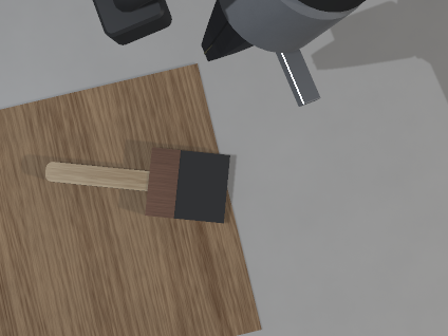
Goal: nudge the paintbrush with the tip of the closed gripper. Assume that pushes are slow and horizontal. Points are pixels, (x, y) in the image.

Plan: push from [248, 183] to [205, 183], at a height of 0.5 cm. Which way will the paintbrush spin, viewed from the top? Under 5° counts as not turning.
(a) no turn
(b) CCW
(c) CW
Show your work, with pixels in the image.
In the image, it goes mostly left.
The center of mass is at [157, 182].
The push's line passes through the center of mass.
Pushing left, through the center of mass, slides it with almost no turn.
Answer: a
